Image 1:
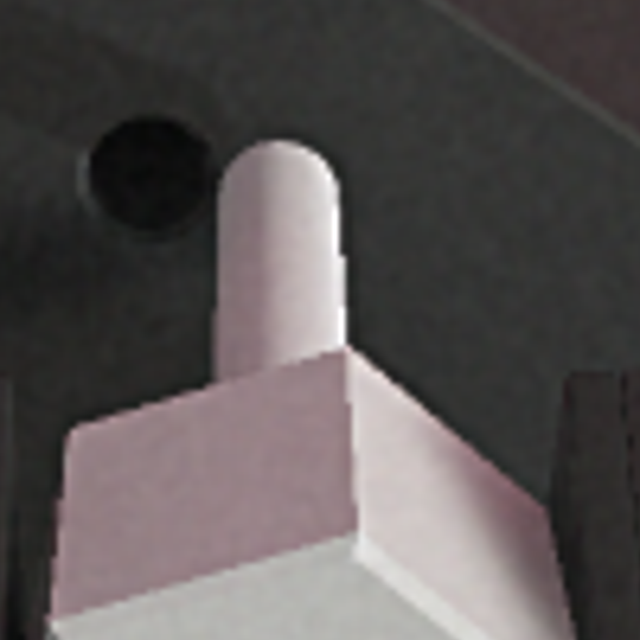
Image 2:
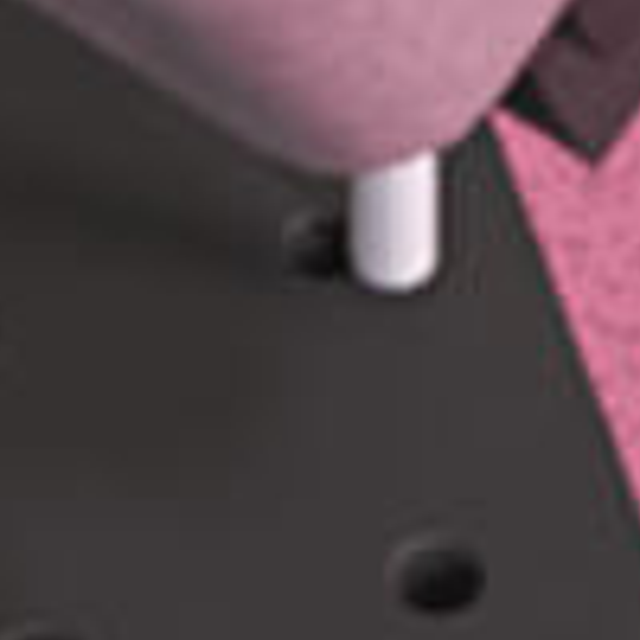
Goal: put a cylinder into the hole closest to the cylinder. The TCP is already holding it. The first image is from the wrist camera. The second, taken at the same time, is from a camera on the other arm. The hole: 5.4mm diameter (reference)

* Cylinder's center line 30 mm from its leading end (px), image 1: (283, 494)
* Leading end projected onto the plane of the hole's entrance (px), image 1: (276, 172)
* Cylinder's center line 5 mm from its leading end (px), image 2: (392, 208)
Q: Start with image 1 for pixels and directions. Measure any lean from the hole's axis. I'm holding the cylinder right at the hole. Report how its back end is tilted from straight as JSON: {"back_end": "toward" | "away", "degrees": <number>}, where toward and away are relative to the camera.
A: {"back_end": "toward", "degrees": 2.1}
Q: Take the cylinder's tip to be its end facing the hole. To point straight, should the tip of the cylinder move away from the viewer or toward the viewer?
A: toward
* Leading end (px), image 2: (392, 260)
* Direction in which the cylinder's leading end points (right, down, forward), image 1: [0.03, -0.38, 0.92]
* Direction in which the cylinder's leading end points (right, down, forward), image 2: [0.00, 0.61, 0.79]
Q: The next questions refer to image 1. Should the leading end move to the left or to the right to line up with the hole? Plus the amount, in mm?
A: Left, 5.7 mm
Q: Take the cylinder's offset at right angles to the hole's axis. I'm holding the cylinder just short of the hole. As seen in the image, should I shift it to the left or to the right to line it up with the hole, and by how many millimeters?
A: To the left, 5.7 mm
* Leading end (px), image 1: (277, 194)
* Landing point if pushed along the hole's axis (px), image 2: (393, 284)
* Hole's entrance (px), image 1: (148, 178)
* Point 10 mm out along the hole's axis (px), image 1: (145, 271)
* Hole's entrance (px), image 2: (325, 245)
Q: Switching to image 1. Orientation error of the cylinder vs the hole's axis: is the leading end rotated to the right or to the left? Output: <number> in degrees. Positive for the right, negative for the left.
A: 0.8
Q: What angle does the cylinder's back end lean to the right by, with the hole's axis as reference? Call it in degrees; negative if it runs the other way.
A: -0.8
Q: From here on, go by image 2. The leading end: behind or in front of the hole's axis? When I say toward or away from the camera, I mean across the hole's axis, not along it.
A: In front
